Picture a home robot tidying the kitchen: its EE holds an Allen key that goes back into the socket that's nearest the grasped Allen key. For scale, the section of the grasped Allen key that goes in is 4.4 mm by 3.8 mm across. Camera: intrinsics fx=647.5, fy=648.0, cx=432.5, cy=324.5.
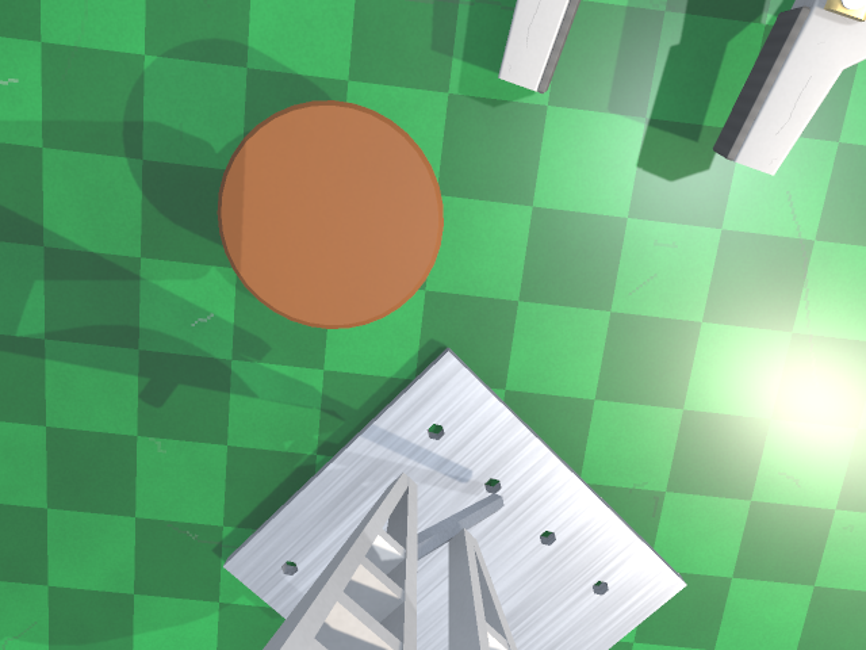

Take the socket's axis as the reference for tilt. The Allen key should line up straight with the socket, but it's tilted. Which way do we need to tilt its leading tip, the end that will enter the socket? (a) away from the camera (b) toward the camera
b
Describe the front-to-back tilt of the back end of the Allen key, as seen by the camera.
Leaning toward the camera
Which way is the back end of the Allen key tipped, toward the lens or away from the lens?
Toward the lens
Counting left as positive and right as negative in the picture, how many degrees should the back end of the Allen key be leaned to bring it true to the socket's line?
-20°
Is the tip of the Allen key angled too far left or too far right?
Too far right
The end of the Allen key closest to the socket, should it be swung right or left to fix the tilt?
It should be swung left.
